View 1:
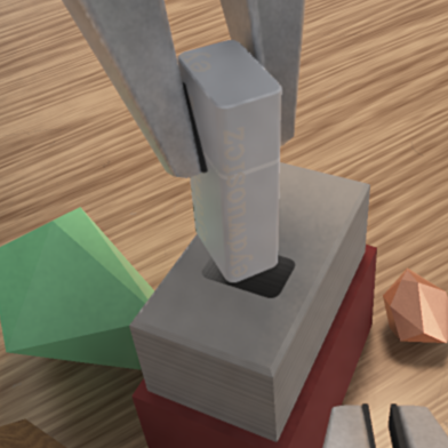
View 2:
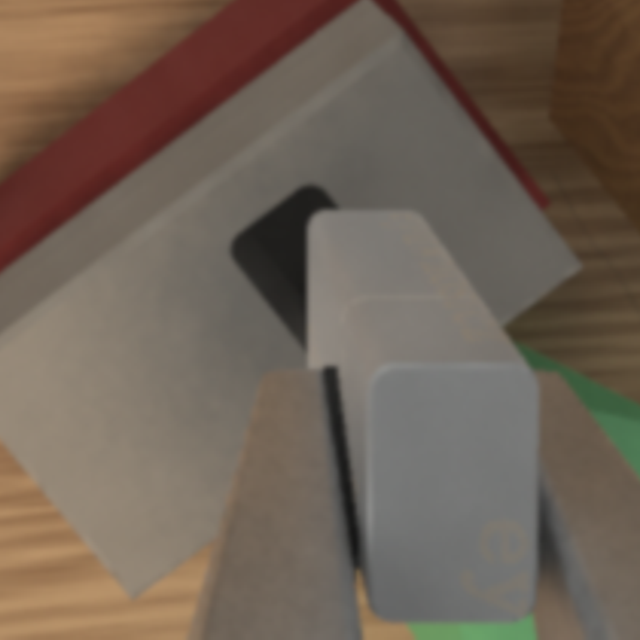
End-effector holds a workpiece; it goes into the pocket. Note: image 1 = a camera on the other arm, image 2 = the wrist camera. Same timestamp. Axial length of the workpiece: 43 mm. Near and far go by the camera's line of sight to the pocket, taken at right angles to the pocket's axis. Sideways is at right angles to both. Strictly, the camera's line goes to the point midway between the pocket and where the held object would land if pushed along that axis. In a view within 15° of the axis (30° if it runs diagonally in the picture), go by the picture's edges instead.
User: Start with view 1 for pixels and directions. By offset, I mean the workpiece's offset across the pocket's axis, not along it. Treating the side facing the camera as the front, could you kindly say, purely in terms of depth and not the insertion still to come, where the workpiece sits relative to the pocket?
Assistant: In front of it

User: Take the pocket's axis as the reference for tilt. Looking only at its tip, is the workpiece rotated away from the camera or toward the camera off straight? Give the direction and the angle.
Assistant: Away from the camera, 3°

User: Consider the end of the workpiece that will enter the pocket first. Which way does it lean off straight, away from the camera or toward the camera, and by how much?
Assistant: Away from the camera, 3°

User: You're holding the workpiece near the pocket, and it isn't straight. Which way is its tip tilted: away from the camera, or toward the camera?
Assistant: away

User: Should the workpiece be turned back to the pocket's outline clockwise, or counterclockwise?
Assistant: counterclockwise

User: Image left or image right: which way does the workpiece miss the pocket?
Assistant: Image left

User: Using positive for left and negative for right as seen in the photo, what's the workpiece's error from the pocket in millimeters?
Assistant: +2.3 mm

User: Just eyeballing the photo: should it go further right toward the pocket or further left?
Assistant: It should go further right.

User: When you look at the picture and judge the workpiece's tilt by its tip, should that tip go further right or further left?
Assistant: The tip should go further right.

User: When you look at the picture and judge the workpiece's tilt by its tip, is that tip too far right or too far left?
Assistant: The tip is too far left.
